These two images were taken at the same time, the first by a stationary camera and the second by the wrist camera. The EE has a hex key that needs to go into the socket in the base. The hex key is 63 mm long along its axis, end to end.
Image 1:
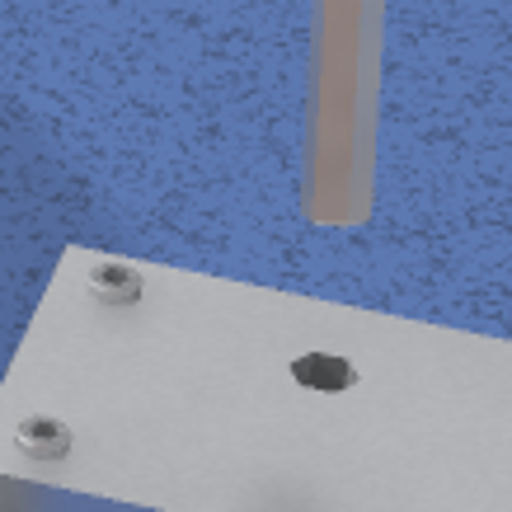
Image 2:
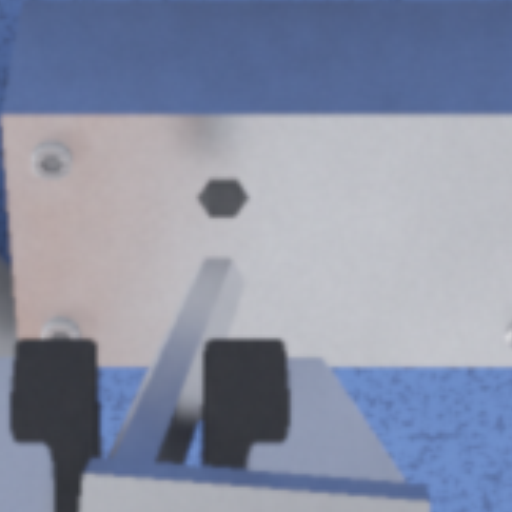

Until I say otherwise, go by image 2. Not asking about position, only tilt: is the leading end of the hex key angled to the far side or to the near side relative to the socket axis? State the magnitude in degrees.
20° to the far side
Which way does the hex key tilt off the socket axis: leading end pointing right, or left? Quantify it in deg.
7° right
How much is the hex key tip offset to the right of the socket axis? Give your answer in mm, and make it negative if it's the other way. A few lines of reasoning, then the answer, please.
Leading end at [218, 279], socket at [223, 198]
Gap along the axis ≈ 15.5 mm
Pushed straight in, it lands at [214, 204]
Its miss has a component of 9.2 px left
Scale that way ≈ 8.48 px/mm
Offset = 9.2 / 8.48 = 1.1 mm
Answer: -1.1
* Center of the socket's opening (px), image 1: [324, 372]
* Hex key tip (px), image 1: [335, 220]
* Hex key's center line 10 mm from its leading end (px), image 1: [342, 100]
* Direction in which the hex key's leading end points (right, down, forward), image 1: [-0.02, 0.93, 0.38]
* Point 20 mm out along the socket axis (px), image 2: [229, 296]
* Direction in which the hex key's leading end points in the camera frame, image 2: [0.14, -0.30, 0.94]
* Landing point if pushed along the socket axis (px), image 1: [310, 375]
